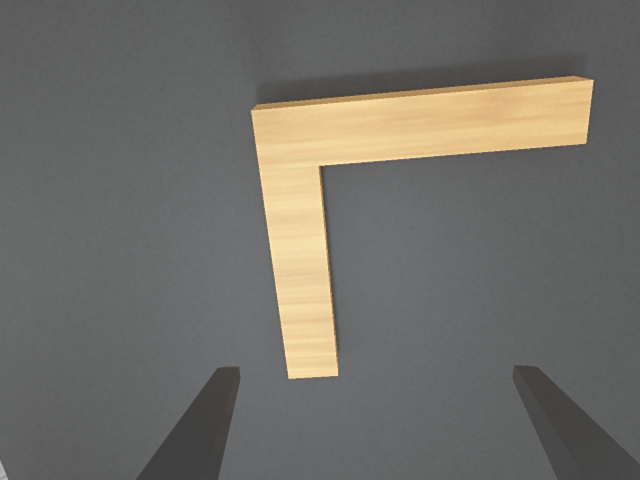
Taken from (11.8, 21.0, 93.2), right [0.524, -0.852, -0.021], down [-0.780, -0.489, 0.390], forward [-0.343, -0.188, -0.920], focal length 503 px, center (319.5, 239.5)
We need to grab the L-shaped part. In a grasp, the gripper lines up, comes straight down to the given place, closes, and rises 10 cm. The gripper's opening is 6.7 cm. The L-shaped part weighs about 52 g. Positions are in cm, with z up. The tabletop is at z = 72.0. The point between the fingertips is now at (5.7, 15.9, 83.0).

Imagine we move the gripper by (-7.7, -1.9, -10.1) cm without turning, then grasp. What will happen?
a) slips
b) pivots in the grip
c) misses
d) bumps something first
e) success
e

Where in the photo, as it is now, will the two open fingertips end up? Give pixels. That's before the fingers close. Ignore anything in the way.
(235, 367) and (371, 366)

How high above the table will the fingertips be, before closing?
0.9 cm
